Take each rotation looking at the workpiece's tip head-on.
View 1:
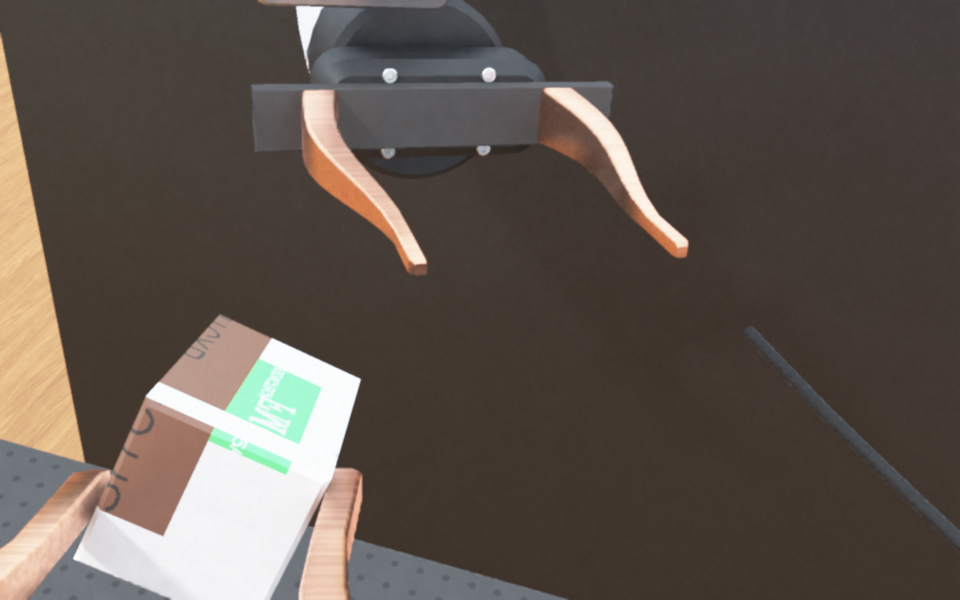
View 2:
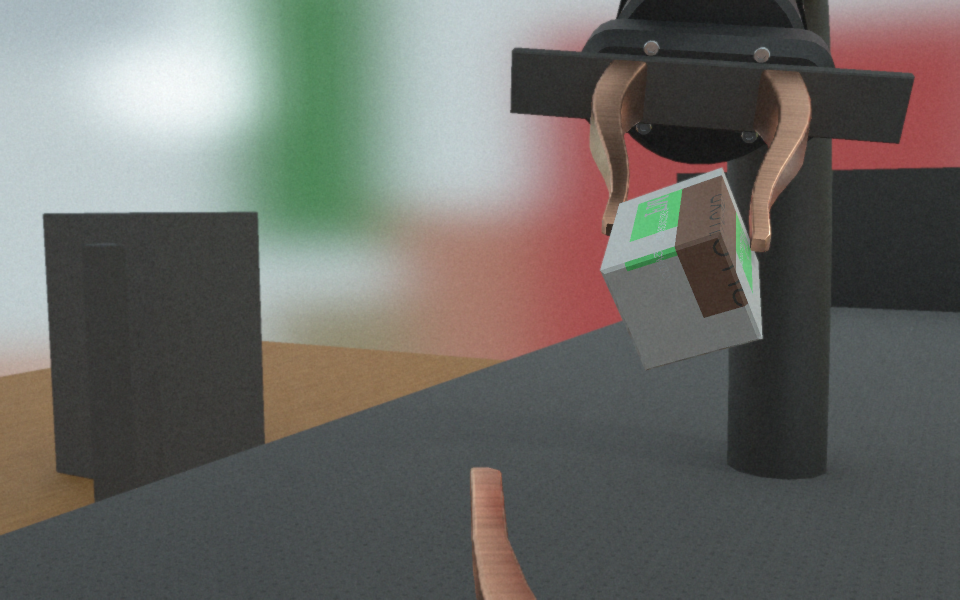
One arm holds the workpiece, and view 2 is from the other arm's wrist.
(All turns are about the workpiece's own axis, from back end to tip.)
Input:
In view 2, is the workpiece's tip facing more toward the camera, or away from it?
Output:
Toward
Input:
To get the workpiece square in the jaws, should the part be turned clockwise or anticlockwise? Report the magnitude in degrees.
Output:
27° clockwise
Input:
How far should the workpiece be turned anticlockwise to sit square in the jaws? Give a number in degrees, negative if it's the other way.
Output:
-27
